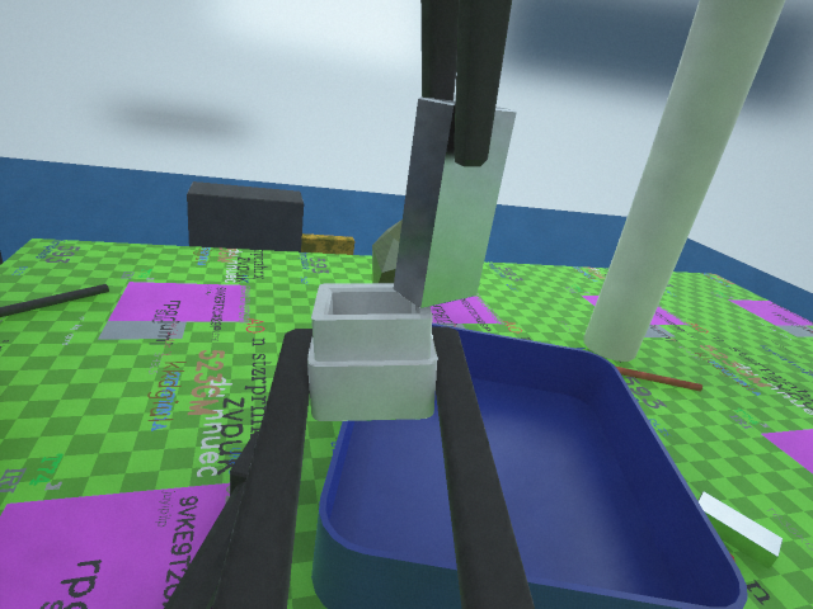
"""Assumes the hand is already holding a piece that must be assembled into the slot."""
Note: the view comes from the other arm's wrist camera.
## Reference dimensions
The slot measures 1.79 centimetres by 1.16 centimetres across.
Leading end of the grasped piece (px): (435, 293)
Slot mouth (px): (372, 300)
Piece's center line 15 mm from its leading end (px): (447, 226)
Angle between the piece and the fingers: 6 deg
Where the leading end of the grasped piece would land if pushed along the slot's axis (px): (435, 298)

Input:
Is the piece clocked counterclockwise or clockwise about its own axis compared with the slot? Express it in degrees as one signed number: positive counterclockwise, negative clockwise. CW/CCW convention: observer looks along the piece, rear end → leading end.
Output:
33

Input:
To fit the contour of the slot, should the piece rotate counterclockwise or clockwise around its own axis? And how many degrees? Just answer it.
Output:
33 deg clockwise

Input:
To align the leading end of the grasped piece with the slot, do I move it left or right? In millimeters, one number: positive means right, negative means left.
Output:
-13.4

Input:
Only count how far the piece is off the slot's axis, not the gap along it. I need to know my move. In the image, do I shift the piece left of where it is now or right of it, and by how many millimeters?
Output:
Left of it, 13.4 mm

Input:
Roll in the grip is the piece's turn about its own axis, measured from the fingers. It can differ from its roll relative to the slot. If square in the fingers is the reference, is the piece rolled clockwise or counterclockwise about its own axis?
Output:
Counterclockwise

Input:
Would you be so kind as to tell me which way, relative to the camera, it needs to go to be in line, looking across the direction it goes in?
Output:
Toward the camera
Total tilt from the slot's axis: 6 deg
